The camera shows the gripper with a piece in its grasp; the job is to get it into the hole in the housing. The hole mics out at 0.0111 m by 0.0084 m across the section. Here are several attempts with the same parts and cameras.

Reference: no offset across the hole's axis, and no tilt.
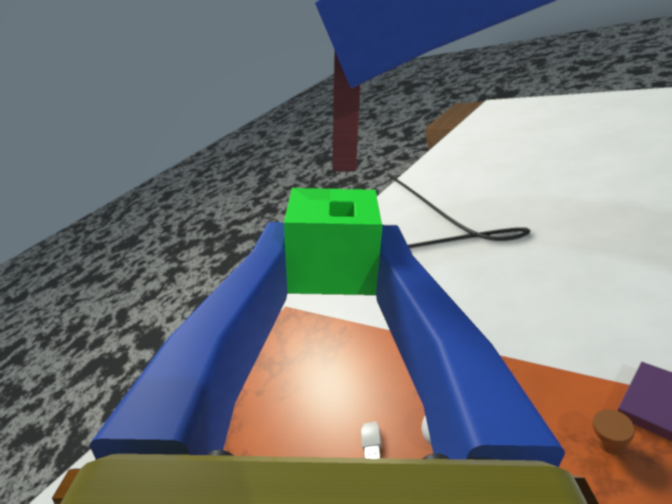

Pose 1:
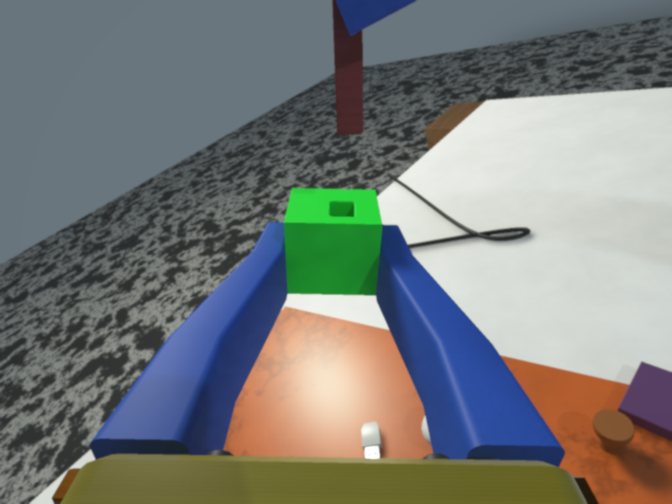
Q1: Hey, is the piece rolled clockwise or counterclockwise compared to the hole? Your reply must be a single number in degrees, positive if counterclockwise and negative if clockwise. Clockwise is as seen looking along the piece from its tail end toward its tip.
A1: 0
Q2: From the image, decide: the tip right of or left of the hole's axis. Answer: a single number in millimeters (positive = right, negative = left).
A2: +1.4
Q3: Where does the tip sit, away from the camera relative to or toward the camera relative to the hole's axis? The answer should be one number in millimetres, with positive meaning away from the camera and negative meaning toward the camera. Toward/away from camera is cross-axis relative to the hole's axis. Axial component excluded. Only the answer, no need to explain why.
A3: -5.0
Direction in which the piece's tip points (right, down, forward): [0.04, 0.89, 0.45]

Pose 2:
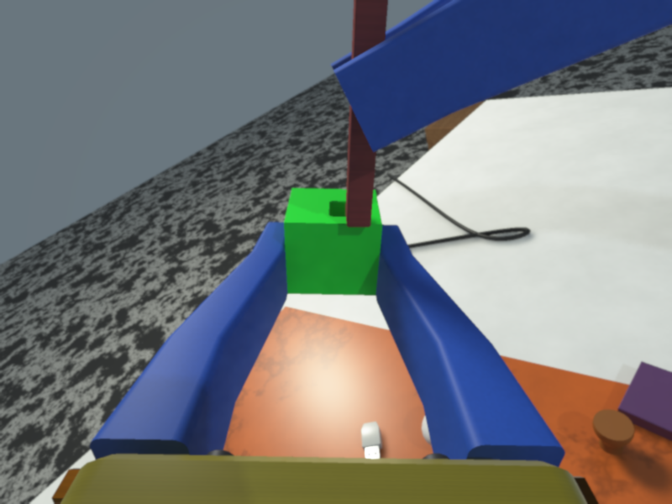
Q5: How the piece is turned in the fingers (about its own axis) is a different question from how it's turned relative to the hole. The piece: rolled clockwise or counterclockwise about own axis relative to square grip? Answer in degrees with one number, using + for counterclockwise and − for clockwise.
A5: -2
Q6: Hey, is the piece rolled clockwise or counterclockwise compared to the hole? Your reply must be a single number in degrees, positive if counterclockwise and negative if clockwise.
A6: +1
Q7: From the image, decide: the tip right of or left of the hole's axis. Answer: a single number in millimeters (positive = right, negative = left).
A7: +5.2
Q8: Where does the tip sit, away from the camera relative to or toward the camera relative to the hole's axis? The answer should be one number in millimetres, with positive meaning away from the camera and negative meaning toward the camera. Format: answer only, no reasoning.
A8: -9.7
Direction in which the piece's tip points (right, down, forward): [-0.02, 0.84, 0.54]

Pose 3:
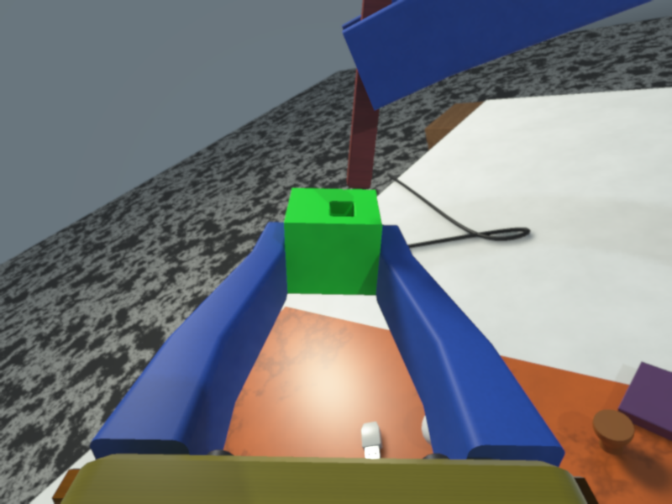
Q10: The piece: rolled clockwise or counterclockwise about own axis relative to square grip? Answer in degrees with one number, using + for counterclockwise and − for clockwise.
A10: 0
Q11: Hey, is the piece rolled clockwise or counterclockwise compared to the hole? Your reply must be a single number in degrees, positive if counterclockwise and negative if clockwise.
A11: 0
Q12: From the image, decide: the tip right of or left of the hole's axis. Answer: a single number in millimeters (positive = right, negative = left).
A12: +4.9
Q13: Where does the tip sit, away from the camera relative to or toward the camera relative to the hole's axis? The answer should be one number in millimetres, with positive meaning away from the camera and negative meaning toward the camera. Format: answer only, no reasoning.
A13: -0.8
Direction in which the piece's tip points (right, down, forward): [-0.08, 0.92, 0.38]

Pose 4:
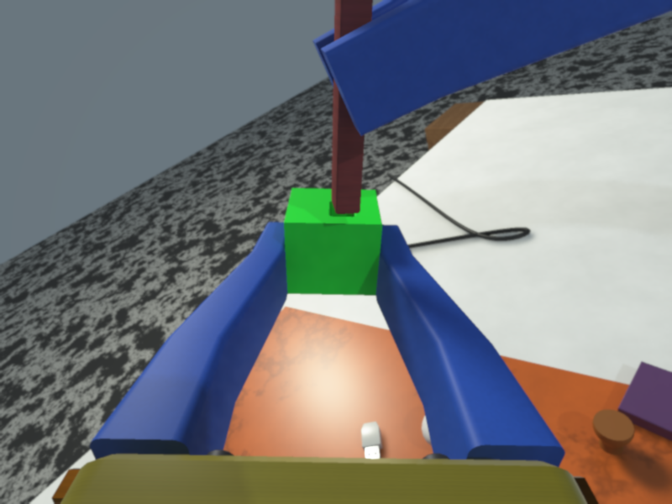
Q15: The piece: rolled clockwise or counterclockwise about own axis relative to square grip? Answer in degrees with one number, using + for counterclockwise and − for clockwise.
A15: 0
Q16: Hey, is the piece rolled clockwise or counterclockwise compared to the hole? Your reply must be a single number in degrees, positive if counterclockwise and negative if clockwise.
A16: +9
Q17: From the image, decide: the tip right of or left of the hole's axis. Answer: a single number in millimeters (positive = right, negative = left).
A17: +0.9
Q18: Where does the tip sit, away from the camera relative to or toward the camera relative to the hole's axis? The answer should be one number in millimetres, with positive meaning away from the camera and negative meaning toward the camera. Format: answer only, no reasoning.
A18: -11.0
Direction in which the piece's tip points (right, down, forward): [-0.02, 0.84, 0.54]
